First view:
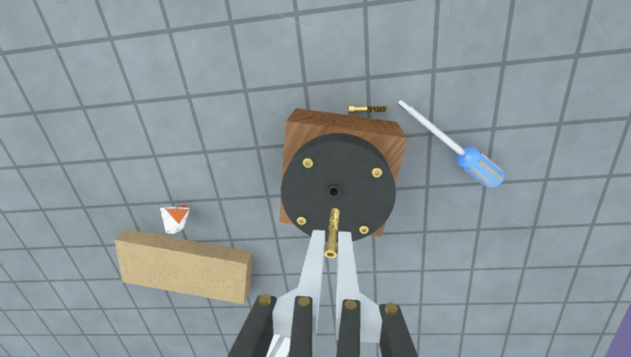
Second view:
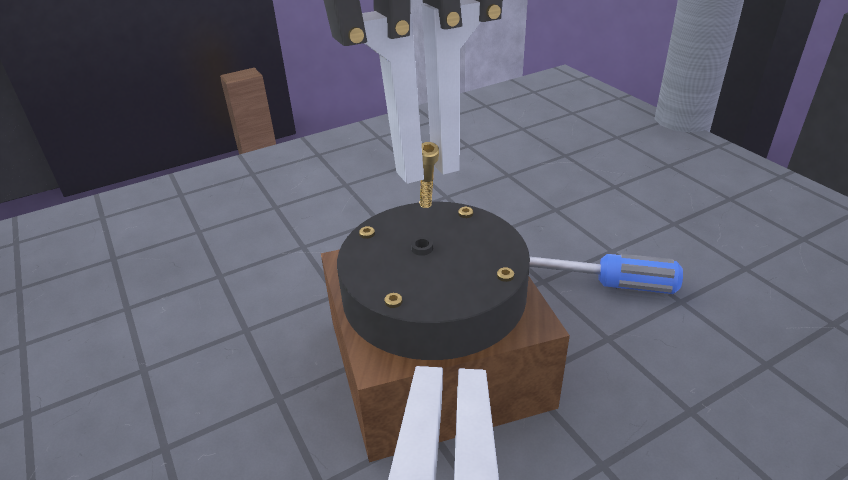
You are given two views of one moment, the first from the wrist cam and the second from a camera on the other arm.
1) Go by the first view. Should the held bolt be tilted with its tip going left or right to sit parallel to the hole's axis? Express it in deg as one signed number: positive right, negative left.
-3
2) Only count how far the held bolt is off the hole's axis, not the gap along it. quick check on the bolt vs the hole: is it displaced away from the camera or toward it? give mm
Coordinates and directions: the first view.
away from the camera, 2.0 mm
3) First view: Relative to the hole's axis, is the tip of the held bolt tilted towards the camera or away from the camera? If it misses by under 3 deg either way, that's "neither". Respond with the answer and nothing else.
towards
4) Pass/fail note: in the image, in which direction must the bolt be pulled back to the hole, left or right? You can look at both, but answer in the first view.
Left
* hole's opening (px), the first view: (333, 191)
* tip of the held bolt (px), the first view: (335, 210)
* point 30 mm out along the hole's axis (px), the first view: (332, 215)
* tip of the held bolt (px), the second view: (425, 203)
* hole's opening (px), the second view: (421, 243)
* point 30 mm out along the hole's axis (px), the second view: (419, 183)
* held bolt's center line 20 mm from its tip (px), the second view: (427, 170)
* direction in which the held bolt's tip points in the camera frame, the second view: [-0.03, 0.59, 0.80]
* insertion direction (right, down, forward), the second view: [0.03, 0.80, 0.60]
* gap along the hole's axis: 21.1 mm
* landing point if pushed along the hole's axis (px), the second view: (427, 244)
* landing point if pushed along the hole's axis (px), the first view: (335, 194)
